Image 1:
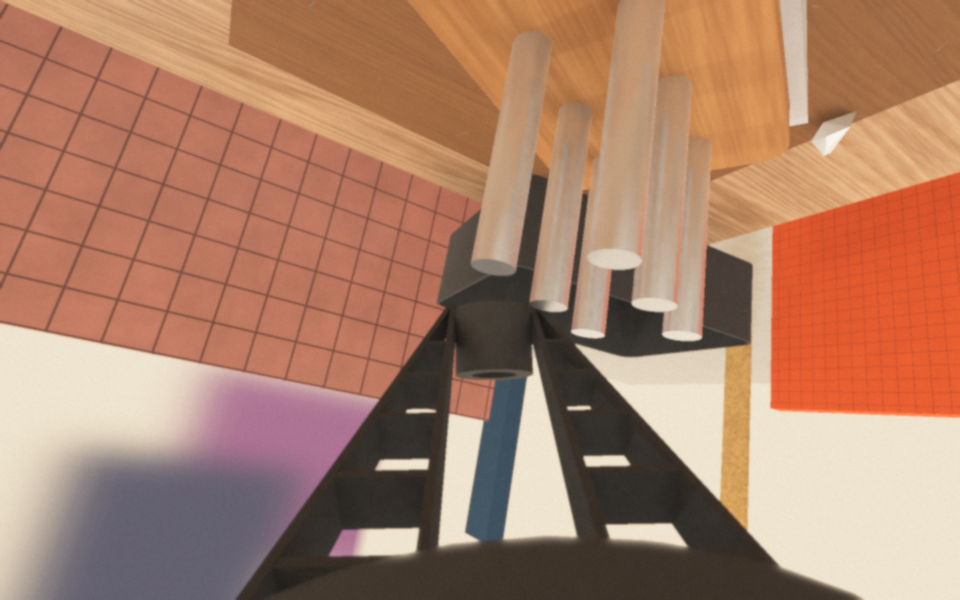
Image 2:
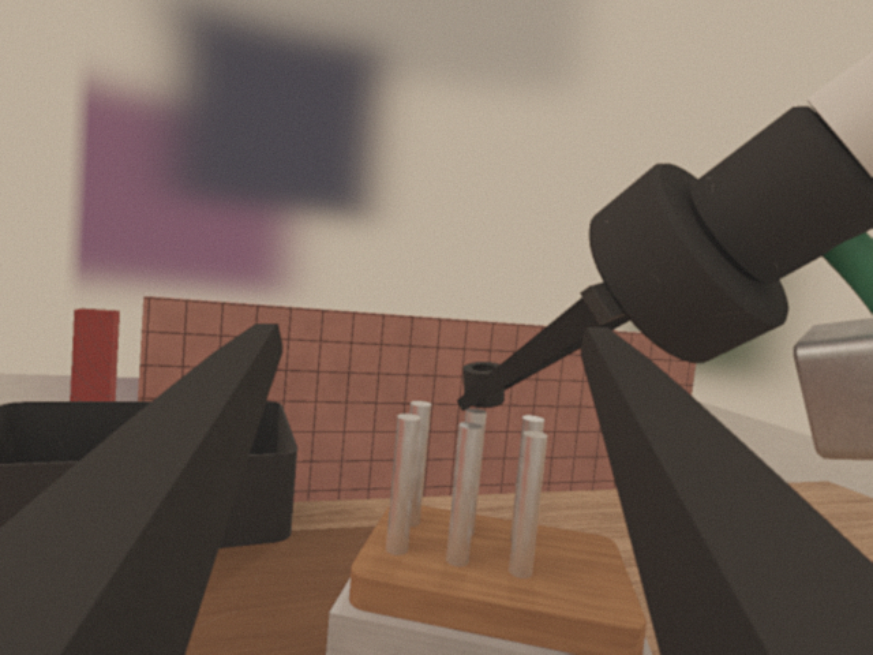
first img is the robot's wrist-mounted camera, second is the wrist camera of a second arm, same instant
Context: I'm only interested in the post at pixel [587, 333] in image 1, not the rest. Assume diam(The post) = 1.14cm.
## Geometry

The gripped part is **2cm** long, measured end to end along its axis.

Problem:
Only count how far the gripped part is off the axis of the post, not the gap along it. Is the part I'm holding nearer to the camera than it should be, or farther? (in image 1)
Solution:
It's nearer than it should be.
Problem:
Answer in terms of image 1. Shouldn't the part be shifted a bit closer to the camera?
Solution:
No
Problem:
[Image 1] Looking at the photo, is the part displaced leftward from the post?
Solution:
Yes
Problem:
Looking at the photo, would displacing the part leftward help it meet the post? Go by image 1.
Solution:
No
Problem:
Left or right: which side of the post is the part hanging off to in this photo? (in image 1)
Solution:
left
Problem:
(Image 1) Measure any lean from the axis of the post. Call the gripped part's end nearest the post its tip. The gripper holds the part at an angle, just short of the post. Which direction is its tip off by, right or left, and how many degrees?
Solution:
Left, 11 degrees
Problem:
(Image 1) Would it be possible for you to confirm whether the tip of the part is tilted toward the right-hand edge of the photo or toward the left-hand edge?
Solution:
It is tilted toward the left-hand edge.
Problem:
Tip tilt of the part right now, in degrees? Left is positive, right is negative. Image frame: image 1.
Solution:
+11°
